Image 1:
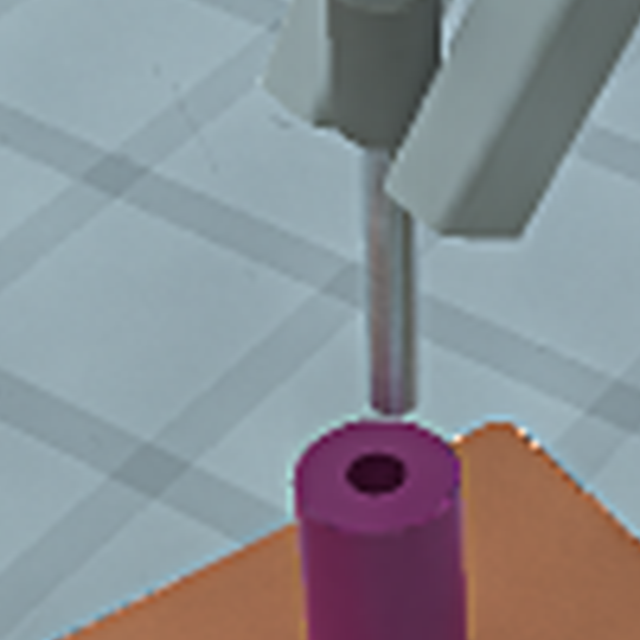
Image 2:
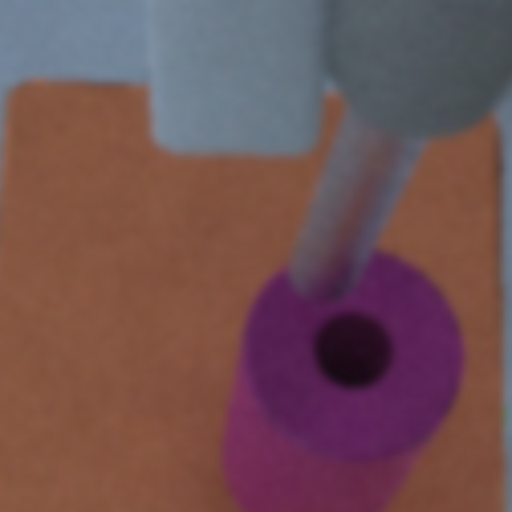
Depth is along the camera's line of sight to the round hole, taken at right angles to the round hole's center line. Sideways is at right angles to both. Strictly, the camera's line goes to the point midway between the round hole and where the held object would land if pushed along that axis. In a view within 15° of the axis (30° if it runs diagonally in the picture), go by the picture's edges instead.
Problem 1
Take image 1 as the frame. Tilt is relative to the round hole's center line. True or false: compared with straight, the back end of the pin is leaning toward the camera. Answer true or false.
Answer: true
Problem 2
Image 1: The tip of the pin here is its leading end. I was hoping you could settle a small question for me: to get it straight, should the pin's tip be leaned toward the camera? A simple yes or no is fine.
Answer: Yes
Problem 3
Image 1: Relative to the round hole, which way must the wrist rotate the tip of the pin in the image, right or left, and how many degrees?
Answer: Right, 1.5 degrees
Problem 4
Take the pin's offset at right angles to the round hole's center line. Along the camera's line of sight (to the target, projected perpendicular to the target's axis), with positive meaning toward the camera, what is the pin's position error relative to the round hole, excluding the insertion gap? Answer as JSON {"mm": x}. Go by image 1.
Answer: {"mm": -5}
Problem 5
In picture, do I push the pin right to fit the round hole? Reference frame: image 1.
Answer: No
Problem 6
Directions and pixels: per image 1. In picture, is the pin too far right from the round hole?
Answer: Yes
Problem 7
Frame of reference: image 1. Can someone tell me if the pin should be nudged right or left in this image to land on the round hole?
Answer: It should be nudged left.
